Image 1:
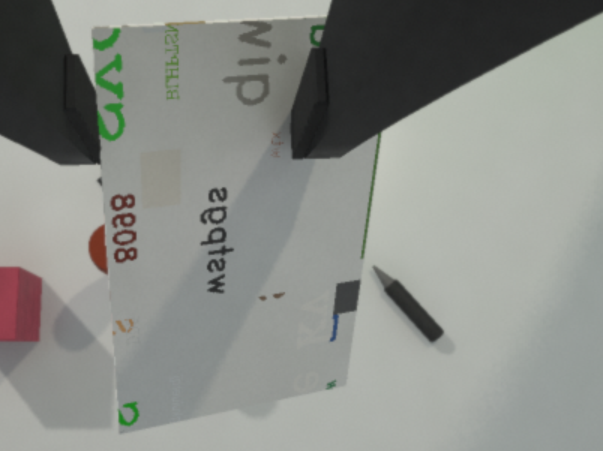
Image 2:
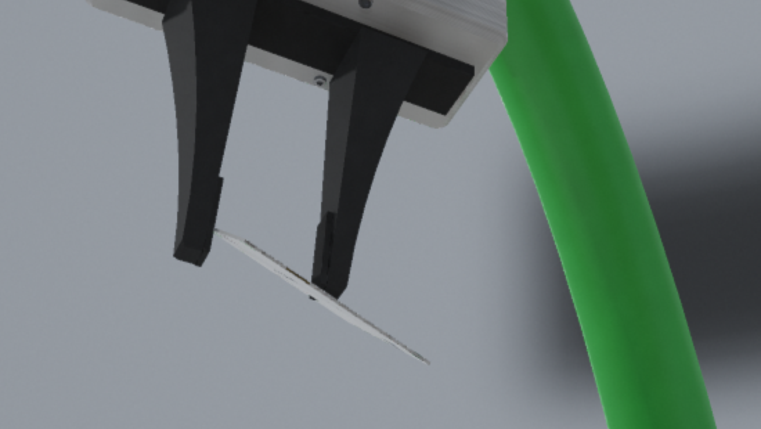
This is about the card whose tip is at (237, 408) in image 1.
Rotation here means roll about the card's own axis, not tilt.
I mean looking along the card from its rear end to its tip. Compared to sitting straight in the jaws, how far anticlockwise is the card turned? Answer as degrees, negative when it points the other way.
17

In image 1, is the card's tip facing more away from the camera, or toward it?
Away

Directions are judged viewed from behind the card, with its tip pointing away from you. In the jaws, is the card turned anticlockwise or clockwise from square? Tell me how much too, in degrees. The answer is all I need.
17° anticlockwise
